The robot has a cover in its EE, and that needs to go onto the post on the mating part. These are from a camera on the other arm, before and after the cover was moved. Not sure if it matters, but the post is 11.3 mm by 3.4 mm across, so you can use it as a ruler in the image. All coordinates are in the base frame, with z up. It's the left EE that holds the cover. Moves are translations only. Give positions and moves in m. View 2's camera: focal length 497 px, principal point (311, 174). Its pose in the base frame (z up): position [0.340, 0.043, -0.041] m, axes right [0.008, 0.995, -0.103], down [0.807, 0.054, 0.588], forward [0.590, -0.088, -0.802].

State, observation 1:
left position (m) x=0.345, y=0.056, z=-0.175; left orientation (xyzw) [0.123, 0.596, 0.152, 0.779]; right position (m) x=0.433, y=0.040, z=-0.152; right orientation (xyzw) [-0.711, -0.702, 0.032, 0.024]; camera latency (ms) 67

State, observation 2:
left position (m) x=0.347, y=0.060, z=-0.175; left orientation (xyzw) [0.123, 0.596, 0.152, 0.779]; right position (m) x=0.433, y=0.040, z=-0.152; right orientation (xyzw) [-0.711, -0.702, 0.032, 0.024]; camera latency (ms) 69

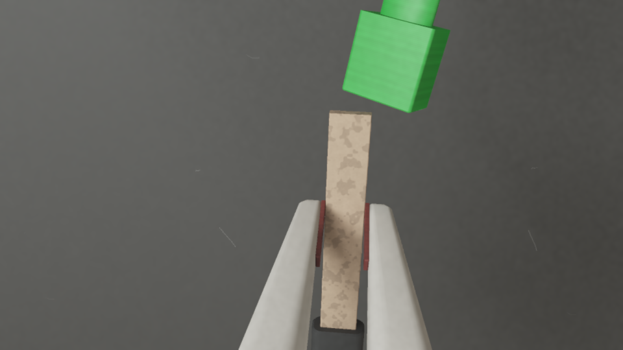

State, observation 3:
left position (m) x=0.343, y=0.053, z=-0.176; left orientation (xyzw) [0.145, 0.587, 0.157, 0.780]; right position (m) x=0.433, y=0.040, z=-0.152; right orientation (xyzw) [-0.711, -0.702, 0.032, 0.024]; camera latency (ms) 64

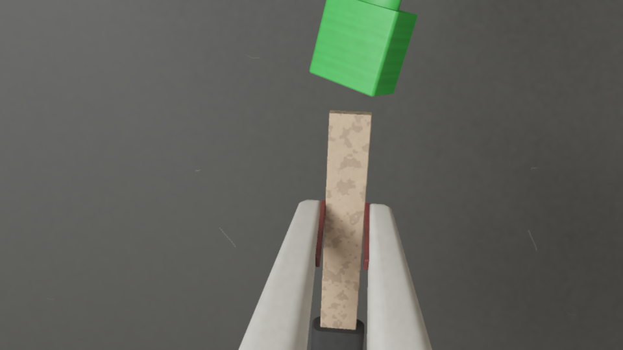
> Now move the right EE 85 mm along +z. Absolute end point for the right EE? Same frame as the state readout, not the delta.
x=0.433, y=0.040, z=-0.067

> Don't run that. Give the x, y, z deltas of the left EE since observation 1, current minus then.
x=-0.002, y=-0.003, z=-0.001

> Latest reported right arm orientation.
[-0.711, -0.702, 0.032, 0.024]

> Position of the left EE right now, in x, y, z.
x=0.343, y=0.053, z=-0.176
